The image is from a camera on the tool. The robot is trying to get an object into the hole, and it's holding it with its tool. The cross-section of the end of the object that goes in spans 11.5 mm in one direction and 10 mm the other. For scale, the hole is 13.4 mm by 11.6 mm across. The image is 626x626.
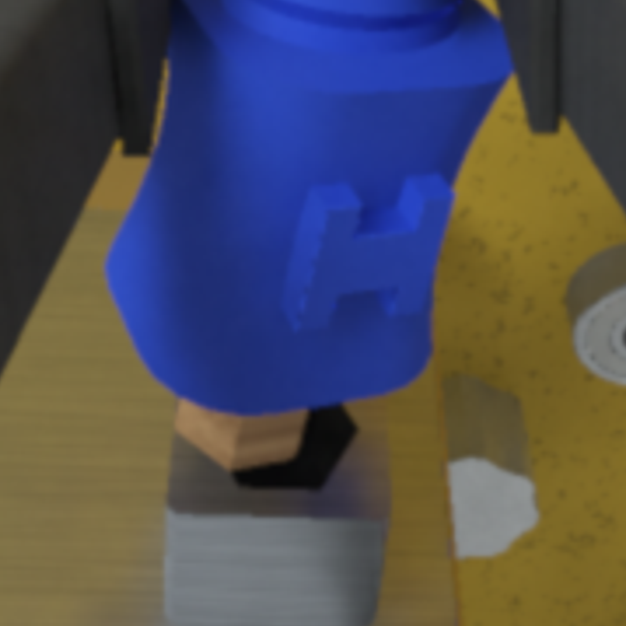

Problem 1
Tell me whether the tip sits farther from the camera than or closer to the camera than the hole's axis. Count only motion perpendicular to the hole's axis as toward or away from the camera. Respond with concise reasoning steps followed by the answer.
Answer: Tip at (238, 419), hole at (281, 427)
Gap along the axis ≈ 3.8 mm
Pushed straight in, it lands at (236, 449)
Its miss has a component of 25.0 px closer to the camera
Scale that way ≈ 10.53 px/mm
Offset = 25.0 / 10.53 = 2.4 mm
Answer: Closer

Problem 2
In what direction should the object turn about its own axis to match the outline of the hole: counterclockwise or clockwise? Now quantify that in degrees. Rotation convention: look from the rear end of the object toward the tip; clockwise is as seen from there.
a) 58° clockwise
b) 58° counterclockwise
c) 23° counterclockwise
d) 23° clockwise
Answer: d

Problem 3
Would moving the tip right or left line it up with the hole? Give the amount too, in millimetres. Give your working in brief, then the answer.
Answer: Tip at (238, 419), hole at (281, 427)
Gap along the axis ≈ 3.8 mm
Pushed straight in, it lands at (236, 449)
Its miss has a component of 42.9 px left
Scale that way ≈ 11.87 px/mm
Offset = 42.9 / 11.87 = 3.6 mm
Answer: Right, 3.6 mm

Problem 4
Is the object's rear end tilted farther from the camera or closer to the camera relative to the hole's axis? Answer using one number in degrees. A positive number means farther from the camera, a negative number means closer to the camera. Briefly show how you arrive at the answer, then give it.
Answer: Tip at (238, 419)
30 mm back along its center line: (316, 109)
If it were straight, that would be at (254, 148)
The difference has a component of 51.7 px farther from the camera
At about 9.5 px/mm, that's 51.7 / 9.5 = 5.4 mm
Its rear end leans asin(5.4 / 30) = 10° that way, so its tip points closer to the camera
Answer: 10

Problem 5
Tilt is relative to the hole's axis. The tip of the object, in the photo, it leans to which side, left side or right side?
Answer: left
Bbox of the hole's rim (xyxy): [206, 368, 355, 490]
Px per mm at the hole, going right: 11.8
